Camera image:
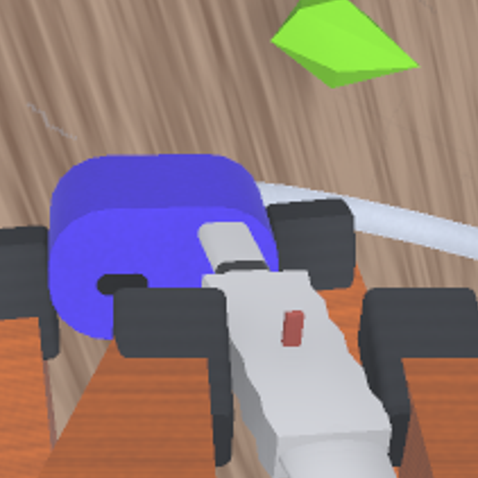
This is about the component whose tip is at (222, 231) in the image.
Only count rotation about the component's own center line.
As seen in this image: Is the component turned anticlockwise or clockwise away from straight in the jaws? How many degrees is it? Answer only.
clockwise, 3.0 deg
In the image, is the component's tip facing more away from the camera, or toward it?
away
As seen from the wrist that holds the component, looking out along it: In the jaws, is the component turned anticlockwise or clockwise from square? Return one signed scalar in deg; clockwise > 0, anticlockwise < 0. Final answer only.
3.0
